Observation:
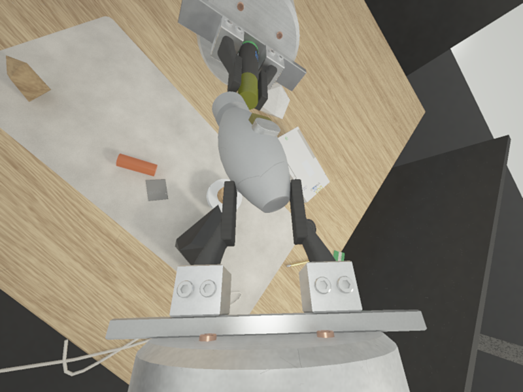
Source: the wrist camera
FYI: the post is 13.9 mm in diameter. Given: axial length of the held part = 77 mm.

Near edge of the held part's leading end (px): (228, 91)
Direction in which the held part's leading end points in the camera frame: [-0.38, -0.81, 0.44]
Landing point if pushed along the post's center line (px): (228, 101)
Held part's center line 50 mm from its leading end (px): (256, 163)

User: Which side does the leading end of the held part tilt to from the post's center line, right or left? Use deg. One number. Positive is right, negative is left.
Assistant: -21
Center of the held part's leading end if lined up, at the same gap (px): (247, 106)
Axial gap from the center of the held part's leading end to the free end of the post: 5.7 mm
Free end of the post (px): (247, 101)

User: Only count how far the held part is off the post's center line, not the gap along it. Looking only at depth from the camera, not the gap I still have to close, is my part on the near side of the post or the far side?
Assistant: It's on the far side.

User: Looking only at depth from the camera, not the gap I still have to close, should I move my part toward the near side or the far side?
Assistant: Toward the near side.
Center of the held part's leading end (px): (228, 107)
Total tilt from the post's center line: 21 deg
